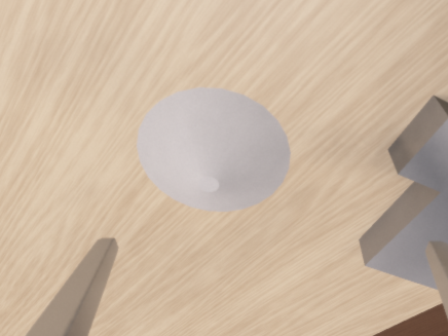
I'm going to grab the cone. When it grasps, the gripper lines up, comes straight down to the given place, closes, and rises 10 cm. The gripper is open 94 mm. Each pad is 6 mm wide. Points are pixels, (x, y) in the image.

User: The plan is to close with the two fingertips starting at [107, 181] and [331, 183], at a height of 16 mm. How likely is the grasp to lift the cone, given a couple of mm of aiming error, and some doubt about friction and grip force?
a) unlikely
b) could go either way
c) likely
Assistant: a
